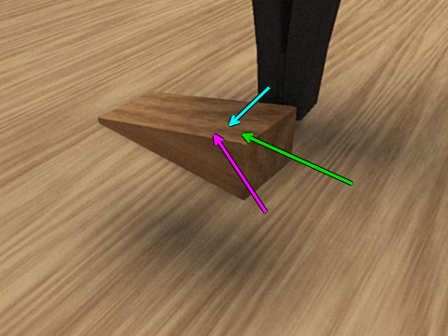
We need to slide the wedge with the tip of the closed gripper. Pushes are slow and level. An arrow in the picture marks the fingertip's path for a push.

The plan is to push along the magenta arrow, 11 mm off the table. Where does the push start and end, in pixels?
From [265, 211] to [215, 135]

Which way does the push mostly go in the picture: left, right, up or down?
up

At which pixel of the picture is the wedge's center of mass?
[209, 133]

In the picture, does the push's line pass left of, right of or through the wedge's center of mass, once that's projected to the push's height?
Through it

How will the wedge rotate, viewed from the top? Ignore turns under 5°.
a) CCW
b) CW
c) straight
c
